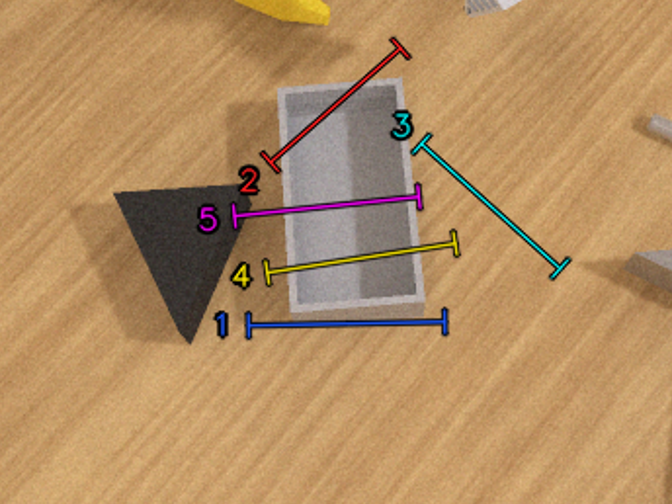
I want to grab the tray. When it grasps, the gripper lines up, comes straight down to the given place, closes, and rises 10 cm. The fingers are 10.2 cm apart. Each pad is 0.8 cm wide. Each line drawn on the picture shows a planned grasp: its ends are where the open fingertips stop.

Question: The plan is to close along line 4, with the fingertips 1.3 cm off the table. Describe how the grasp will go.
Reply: It's held firmly, and lifts cleanly.
